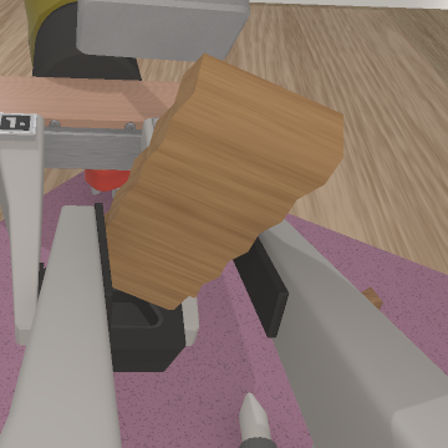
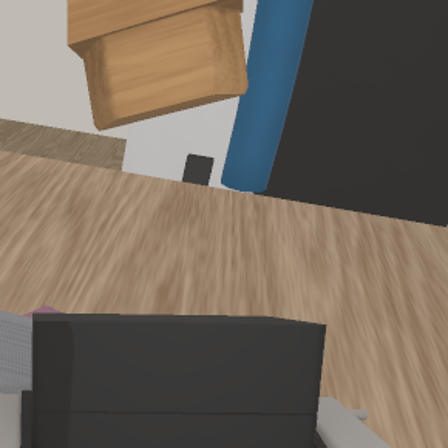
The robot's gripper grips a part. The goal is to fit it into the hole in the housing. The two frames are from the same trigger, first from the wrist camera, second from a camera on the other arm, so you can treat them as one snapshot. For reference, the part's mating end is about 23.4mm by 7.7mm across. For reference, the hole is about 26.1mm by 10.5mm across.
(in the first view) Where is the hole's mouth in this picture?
(112, 306)
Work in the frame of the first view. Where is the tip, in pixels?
(129, 278)
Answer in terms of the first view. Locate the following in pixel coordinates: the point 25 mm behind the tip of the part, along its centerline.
(173, 225)
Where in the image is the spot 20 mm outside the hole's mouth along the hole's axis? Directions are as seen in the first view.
(121, 279)
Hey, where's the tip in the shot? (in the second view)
(167, 110)
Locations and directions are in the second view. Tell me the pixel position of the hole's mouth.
(164, 318)
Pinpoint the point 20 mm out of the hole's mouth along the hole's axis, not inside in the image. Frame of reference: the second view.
(171, 179)
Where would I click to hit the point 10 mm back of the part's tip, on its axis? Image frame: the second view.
(156, 36)
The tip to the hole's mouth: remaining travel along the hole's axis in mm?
30.2 mm
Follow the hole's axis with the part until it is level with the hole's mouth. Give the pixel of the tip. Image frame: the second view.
(157, 316)
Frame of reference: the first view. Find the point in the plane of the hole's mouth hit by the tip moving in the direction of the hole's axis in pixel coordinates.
(114, 320)
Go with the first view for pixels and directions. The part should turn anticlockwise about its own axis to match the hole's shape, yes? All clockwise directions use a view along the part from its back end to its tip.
yes
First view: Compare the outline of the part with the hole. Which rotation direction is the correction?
Counterclockwise
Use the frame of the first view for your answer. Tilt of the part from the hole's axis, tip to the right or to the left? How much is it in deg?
10 degrees left
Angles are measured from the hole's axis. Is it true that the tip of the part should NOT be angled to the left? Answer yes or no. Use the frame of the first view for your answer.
yes
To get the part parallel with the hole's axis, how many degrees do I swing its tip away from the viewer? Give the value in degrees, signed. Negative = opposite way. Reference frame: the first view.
7
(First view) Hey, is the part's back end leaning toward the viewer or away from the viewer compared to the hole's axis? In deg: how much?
7 degrees away
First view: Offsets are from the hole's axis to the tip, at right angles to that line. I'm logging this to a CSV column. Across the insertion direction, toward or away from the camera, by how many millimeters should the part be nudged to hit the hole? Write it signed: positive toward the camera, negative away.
-3.6
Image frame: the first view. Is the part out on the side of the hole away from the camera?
No
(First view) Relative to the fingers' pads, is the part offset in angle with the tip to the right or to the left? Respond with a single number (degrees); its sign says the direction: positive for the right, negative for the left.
-13
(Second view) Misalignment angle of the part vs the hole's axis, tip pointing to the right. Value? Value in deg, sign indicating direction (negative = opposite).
11
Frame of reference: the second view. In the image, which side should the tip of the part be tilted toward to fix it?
Left
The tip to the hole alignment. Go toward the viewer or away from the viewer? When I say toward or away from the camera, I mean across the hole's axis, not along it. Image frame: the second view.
toward
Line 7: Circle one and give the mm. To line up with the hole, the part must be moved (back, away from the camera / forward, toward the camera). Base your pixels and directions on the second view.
Forward, toward the camera, 3.9 mm
